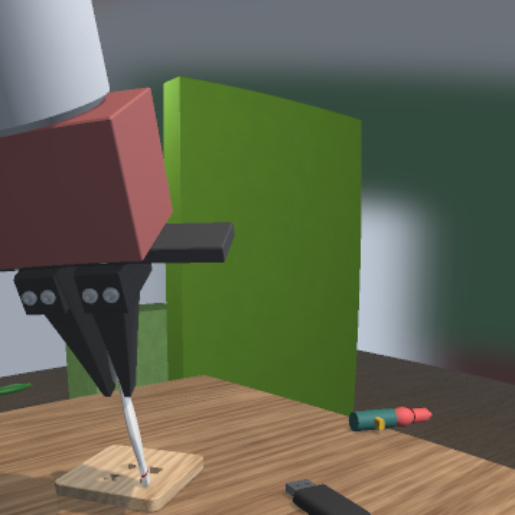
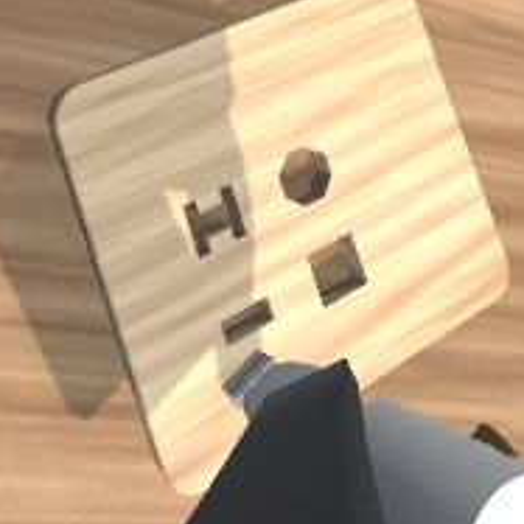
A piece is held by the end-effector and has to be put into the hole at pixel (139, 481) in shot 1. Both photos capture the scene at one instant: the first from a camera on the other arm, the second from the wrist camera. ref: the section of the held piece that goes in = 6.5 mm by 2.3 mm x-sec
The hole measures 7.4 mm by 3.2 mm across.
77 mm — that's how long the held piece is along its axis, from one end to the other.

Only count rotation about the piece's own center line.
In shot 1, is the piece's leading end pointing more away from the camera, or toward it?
Away

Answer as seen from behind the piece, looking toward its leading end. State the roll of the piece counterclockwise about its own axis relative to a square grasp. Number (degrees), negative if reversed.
11.5

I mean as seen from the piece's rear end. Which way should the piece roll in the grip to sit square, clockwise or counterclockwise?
Clockwise
